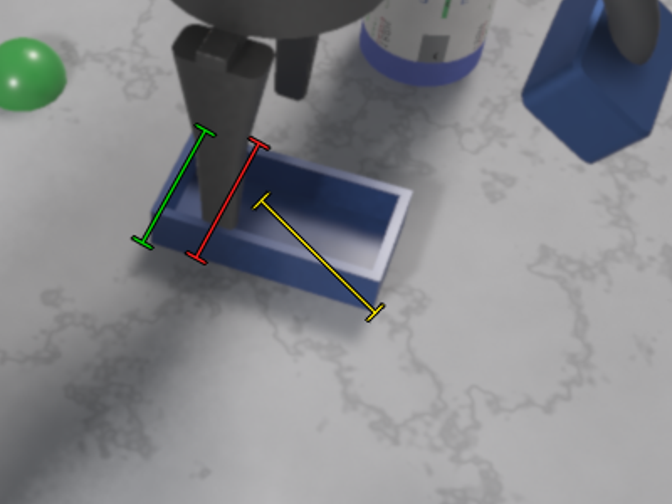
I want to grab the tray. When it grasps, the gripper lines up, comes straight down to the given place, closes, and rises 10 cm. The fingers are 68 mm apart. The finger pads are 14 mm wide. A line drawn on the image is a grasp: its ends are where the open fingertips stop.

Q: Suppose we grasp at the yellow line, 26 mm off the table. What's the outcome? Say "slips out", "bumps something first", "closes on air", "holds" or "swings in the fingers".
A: closes on air
